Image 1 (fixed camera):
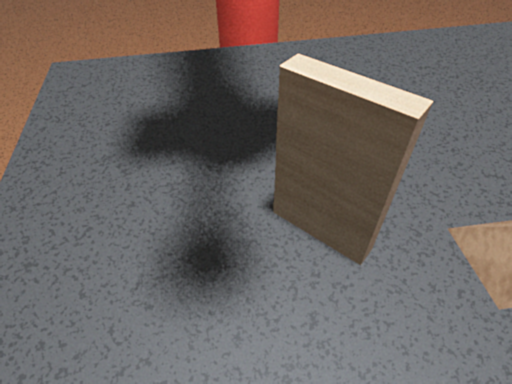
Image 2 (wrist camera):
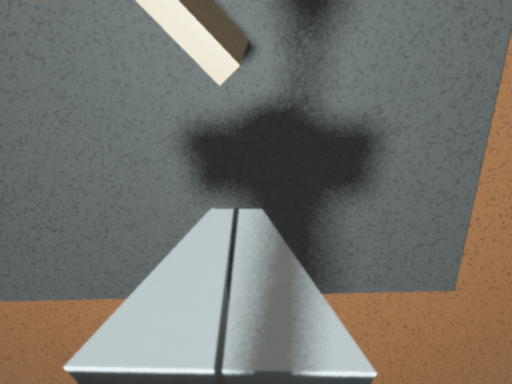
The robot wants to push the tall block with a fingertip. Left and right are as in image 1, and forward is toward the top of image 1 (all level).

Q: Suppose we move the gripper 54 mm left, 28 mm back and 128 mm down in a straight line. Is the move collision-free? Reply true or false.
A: true
